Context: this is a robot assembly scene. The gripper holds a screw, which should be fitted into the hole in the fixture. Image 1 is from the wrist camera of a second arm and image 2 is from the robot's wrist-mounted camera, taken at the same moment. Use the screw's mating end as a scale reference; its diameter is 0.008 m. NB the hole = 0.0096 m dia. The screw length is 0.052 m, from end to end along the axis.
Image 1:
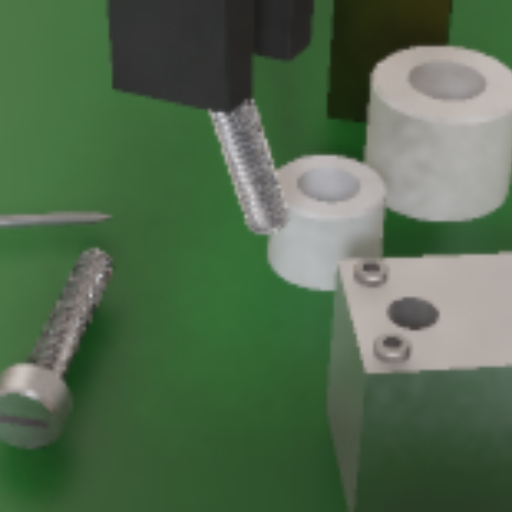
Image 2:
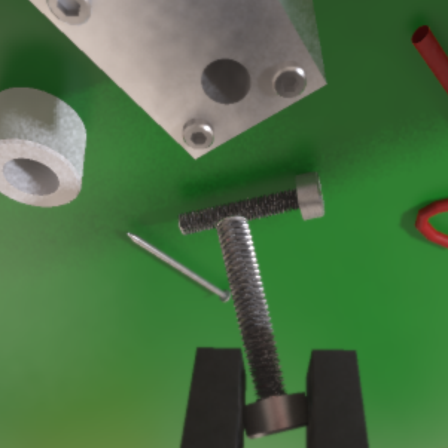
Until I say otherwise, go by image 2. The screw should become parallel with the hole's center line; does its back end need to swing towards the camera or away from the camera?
Towards

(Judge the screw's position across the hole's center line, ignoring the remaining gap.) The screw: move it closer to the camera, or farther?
Closer

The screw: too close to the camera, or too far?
Too far

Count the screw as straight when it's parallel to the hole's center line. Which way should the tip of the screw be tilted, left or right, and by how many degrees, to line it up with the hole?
Right, 9 degrees
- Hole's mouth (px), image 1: (413, 313)
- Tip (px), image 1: (269, 222)
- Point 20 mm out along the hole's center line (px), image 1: (422, 223)
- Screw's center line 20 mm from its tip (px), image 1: (240, 134)
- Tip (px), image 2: (231, 222)
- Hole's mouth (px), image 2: (226, 82)
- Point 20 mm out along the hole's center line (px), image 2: (230, 161)
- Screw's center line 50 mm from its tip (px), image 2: (278, 425)
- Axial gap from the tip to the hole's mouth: 9 mm
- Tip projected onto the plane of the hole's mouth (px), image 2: (229, 192)
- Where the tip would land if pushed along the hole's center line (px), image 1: (267, 263)

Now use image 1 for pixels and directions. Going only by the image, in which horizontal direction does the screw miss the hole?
Leftward

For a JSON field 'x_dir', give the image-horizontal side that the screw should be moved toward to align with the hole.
right
